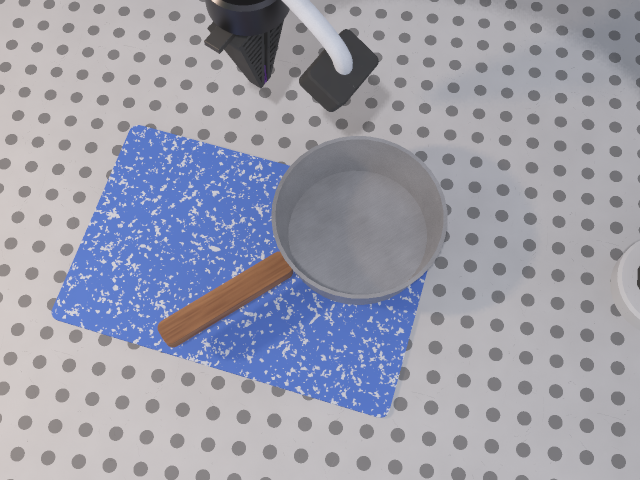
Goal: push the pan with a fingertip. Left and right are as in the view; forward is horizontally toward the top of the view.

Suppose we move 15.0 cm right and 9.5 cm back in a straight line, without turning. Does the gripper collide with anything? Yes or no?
No
